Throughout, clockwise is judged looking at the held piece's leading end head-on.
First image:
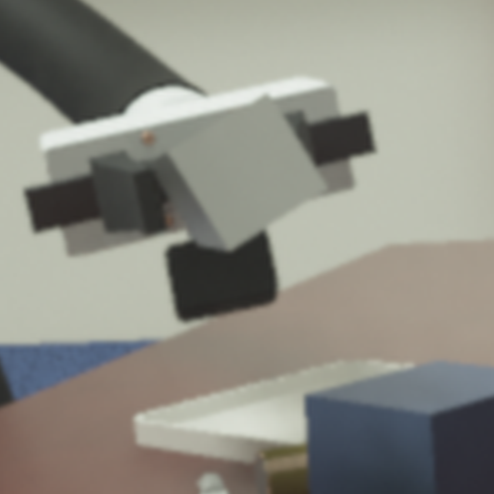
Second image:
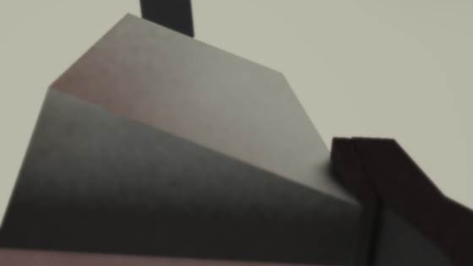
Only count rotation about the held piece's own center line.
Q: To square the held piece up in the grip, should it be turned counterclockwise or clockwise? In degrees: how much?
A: 18° clockwise
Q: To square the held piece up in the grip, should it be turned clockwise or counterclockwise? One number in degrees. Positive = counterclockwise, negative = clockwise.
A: -18
